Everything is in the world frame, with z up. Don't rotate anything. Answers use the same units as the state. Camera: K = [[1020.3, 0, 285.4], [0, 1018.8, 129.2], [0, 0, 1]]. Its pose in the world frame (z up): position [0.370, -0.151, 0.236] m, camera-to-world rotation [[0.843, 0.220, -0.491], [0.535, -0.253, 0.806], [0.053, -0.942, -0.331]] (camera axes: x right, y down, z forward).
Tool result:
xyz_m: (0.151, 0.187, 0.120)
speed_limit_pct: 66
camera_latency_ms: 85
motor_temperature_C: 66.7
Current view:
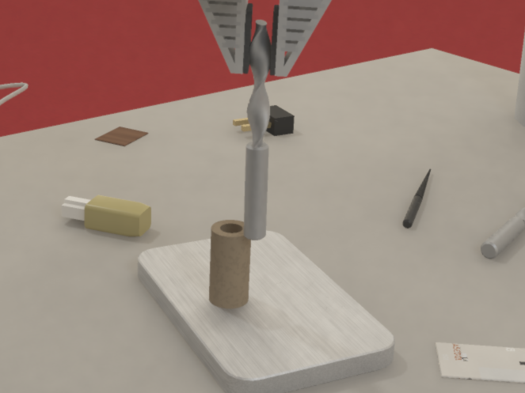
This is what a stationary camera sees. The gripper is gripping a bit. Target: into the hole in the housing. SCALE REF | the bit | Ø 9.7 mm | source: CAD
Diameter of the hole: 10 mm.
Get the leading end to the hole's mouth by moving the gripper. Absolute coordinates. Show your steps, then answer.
Now at (0.151, 0.187, 0.120)
Move by (-0.013, 0.001, 0.000)
x: 0.151 - 0.013 = 0.138
y: 0.187 + 0.001 = 0.188
z: 0.120 + 0.000 = 0.120
Answer: (0.138, 0.188, 0.120)
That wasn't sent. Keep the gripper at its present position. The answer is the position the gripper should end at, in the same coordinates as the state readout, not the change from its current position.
(0.151, 0.187, 0.120)
